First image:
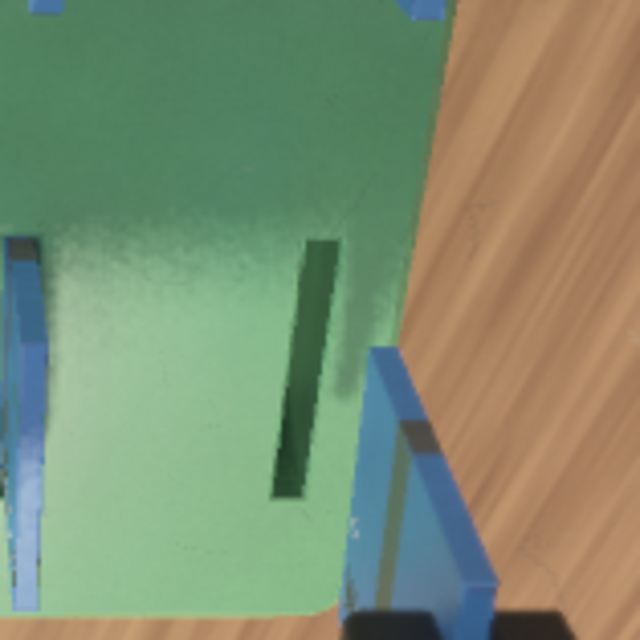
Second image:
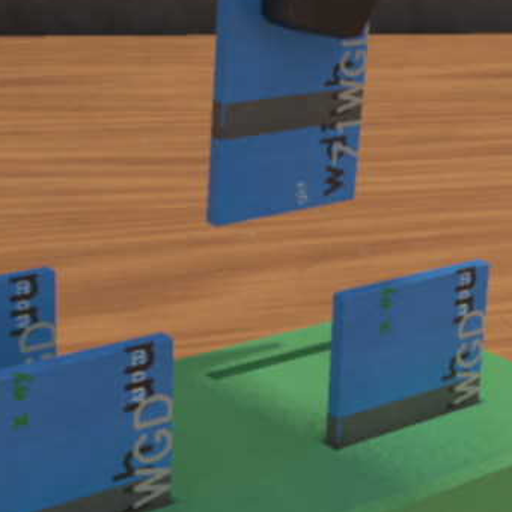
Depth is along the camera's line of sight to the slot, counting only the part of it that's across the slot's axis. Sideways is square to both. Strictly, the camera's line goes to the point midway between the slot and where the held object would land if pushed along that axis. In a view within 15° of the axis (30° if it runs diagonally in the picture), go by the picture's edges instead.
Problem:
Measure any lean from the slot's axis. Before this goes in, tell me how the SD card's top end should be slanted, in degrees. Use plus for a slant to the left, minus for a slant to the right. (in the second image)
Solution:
+1.6°
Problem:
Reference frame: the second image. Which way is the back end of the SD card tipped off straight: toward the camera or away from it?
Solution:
The back end is tipped toward the camera.
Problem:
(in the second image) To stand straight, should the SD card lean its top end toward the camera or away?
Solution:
away
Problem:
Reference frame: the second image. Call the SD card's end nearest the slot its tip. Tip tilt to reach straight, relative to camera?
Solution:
2.1° toward the camera.
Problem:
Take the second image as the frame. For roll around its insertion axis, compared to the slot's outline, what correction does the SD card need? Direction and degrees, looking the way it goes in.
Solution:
Clockwise 2.6°
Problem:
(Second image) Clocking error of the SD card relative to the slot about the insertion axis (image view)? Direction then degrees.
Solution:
CCW 2.6 deg
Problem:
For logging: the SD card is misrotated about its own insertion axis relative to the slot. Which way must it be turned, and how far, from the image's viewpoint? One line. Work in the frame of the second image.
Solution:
clockwise 2.6 degrees
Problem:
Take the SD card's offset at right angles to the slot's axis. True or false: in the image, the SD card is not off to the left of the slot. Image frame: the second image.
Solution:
False
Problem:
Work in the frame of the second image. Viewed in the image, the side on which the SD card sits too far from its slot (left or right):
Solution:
Left
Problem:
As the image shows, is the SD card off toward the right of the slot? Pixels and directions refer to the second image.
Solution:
No
